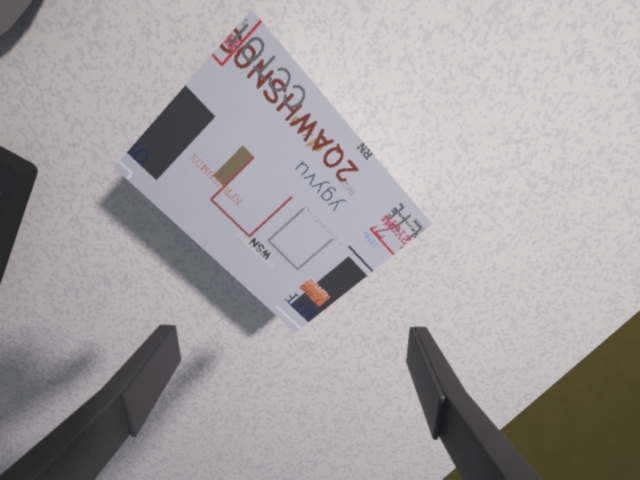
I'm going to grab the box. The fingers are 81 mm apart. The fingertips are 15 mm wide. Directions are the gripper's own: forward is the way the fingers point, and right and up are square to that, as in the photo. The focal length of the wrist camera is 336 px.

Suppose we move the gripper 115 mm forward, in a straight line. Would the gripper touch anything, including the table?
Yes

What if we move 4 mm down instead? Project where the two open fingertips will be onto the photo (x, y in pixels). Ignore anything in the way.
(180, 353) and (406, 354)

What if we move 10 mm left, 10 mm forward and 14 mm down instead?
(170, 355) and (374, 356)

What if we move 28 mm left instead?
(100, 342) and (328, 343)

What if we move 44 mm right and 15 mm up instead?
(301, 305) and (540, 307)
